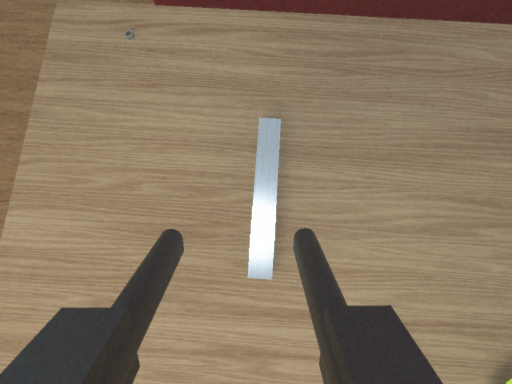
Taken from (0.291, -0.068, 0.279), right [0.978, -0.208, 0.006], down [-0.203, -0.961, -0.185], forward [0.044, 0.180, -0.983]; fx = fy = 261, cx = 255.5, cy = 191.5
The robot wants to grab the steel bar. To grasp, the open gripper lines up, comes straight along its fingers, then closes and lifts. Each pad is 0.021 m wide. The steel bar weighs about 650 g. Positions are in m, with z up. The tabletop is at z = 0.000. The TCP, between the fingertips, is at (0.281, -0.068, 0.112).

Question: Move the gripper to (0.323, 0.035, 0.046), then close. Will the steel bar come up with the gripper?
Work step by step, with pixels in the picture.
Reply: Open fingertips: (228, 125) and (300, 125)
Their height above the table: 0.046 m
Way in: clear.
Between the pads: nothing. They close 0.022 m short of it.
Answer: No.
